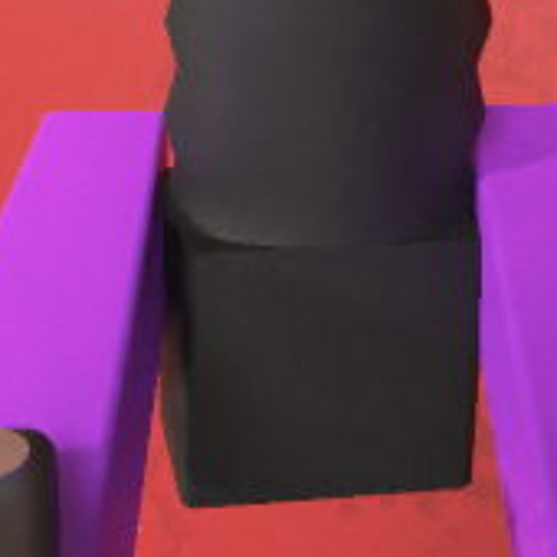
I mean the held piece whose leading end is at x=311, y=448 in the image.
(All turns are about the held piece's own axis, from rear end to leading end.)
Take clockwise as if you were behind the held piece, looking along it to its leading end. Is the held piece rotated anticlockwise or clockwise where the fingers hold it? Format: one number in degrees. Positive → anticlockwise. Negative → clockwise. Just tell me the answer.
10.3
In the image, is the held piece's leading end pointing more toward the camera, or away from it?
away
